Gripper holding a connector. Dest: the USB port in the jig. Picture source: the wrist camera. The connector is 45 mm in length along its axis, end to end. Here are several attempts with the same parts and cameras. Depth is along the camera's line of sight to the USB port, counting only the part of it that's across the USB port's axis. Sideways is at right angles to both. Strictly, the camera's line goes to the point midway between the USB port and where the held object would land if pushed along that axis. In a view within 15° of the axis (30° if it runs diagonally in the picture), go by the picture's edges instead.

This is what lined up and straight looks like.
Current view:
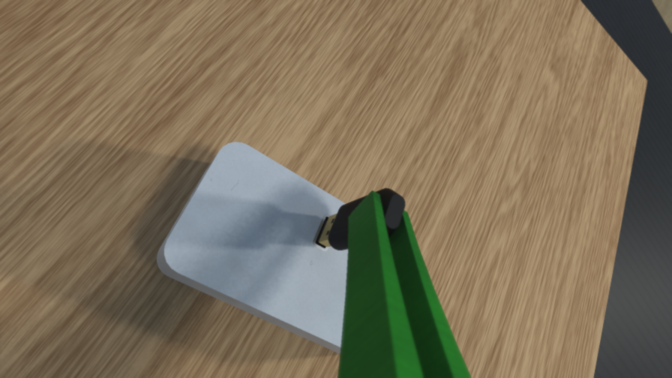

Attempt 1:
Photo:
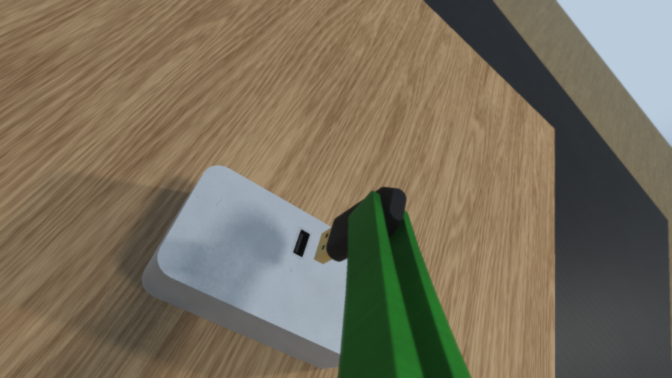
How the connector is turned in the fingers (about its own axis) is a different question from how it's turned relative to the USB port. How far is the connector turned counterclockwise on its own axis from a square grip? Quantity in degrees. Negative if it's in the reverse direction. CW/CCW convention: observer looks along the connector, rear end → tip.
0.1
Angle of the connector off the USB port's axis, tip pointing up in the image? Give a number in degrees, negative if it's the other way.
0.0
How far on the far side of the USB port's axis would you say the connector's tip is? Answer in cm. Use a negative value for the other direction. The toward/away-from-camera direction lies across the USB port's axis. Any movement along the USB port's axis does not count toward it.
-0.9
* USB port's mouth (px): [301, 243]
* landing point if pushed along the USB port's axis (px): [294, 265]

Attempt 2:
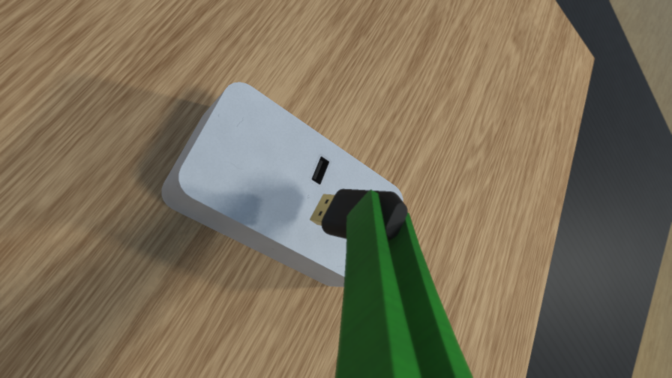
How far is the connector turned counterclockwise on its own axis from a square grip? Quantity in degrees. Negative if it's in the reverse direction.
-1.7
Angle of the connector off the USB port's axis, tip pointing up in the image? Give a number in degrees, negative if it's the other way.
11.1
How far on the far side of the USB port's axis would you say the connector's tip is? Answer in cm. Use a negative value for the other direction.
-1.5
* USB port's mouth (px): [320, 170]
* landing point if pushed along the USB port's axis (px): [304, 213]

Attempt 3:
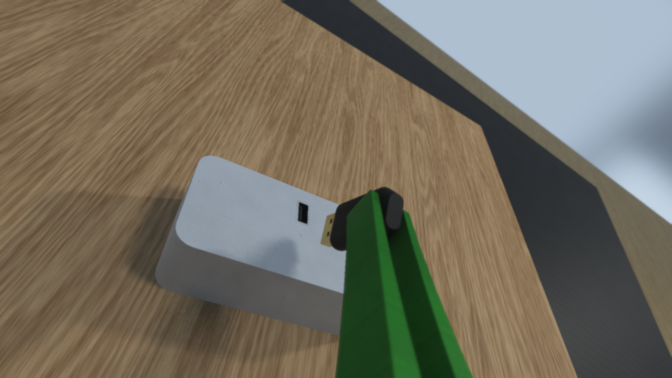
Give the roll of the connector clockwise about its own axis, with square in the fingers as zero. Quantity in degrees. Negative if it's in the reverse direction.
-9.8
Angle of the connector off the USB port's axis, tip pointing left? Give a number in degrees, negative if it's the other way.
13.5
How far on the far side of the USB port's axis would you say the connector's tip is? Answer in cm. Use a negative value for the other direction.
-2.2
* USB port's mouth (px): [303, 213]
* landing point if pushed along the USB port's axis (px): [306, 257]

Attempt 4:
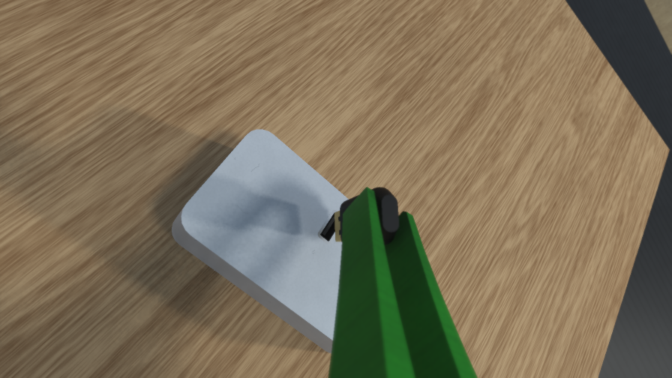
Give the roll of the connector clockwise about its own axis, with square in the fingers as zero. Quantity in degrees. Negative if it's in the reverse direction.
-27.6
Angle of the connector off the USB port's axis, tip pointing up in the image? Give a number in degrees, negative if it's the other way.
0.6
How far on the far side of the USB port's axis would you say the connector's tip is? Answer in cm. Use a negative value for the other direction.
-0.1
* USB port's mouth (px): [331, 226]
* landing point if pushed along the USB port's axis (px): [329, 230]

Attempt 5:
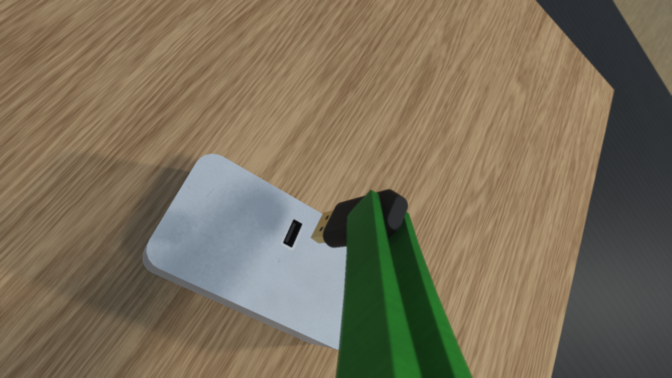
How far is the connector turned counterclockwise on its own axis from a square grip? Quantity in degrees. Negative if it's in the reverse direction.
-4.3
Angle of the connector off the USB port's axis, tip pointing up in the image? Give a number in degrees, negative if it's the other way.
4.2
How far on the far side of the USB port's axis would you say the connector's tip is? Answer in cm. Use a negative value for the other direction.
0.0
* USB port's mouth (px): [292, 233]
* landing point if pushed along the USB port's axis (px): [294, 237]

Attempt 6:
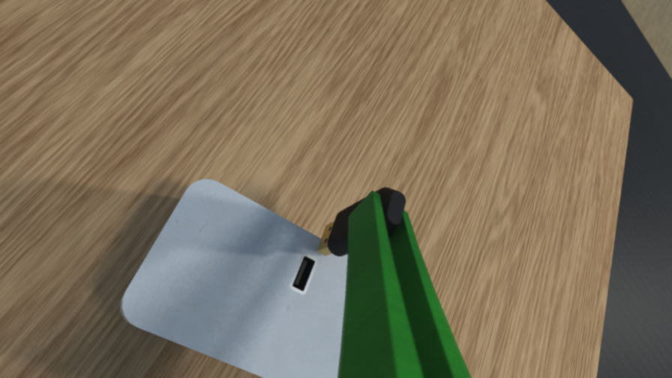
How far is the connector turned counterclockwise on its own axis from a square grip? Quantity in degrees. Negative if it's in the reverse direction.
0.0
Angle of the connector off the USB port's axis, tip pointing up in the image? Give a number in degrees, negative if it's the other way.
-3.4
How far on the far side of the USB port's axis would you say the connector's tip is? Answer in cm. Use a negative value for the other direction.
1.2
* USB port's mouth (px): [303, 273]
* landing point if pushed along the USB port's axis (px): [325, 240]

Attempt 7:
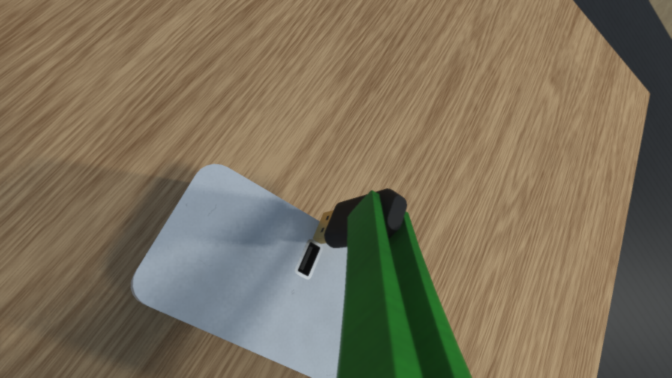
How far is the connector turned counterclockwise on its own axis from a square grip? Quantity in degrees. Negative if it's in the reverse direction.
0.0
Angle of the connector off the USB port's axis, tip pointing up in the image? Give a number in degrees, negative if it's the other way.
3.0
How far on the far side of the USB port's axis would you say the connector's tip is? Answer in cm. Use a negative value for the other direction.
0.9
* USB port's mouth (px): [309, 258]
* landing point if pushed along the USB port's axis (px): [321, 228]
